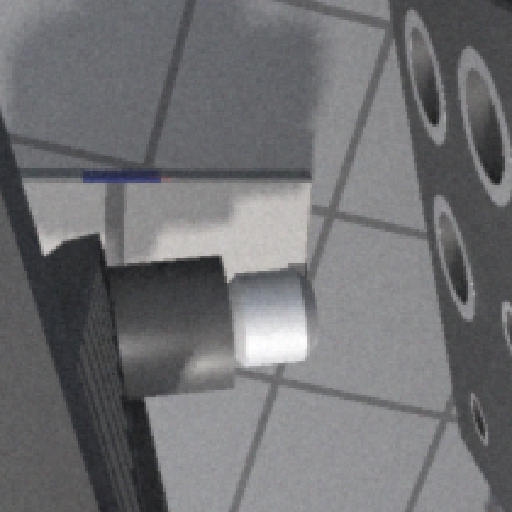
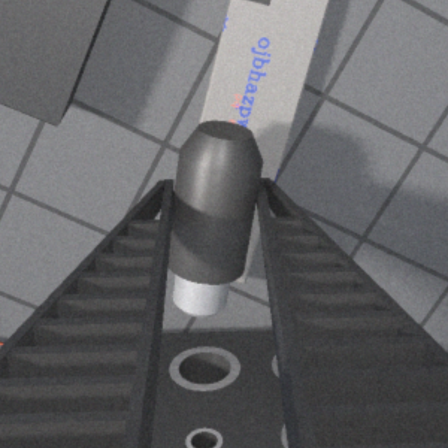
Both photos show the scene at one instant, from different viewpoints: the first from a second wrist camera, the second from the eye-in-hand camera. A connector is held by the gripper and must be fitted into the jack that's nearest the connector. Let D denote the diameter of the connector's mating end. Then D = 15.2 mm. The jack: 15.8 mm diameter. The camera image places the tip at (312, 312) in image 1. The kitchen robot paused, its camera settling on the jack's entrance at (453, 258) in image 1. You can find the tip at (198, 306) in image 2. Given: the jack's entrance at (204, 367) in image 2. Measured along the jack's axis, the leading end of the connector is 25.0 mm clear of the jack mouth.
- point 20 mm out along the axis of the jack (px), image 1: (335, 286)
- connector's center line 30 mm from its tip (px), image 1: (128, 331)
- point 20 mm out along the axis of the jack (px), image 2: (203, 311)
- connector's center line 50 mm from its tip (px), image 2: (223, 142)
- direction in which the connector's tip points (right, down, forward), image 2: [-0.15, 0.91, 0.38]
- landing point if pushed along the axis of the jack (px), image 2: (200, 379)
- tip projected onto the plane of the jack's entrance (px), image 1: (463, 276)
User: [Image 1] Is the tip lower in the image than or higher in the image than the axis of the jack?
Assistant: lower
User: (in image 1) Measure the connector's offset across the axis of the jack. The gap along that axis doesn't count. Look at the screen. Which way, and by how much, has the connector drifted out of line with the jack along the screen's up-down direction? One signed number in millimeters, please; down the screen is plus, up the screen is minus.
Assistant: +3 mm
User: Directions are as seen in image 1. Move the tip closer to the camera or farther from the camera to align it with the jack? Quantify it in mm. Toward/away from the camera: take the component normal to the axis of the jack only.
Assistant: farther, 4 mm
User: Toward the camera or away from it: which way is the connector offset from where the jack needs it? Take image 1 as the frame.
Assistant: Toward
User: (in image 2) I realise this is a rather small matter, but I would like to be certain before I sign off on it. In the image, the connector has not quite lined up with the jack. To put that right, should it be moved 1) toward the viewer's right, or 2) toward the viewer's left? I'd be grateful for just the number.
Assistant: 1
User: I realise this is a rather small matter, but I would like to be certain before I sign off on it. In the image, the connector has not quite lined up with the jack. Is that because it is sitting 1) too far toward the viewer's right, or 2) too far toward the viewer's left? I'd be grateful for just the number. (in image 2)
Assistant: 2
